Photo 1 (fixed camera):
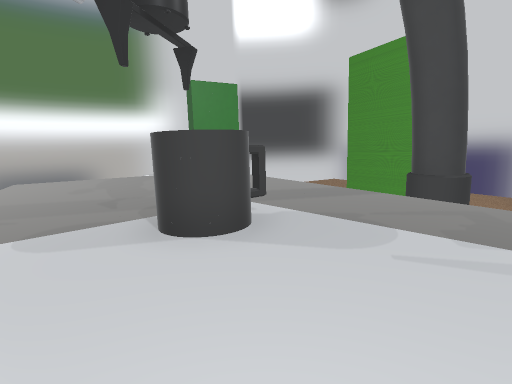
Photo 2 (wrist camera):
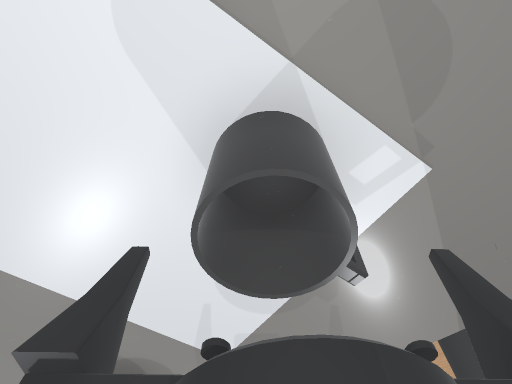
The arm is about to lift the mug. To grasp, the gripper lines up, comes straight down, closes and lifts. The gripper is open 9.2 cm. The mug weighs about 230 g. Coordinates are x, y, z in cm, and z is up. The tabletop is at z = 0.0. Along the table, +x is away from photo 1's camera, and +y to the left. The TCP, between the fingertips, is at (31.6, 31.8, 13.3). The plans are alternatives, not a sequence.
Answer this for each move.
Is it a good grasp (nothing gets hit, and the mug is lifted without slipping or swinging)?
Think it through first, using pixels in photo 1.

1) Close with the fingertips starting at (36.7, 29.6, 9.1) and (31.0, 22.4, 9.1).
Open fingertips: (197, 129) and (264, 123)
Their height above the table: 9.1 cm
Way in: clear.
Between the pads: nothing. They close 0.7 cm short of it.
Answer: No

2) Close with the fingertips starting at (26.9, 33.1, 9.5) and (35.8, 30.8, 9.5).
Open fingertips: (127, 118) and (185, 126)
Their height above the table: 9.5 cm
Way in: clear.
Between the pads: nothing. They close 1.0 cm short of it.
Answer: No
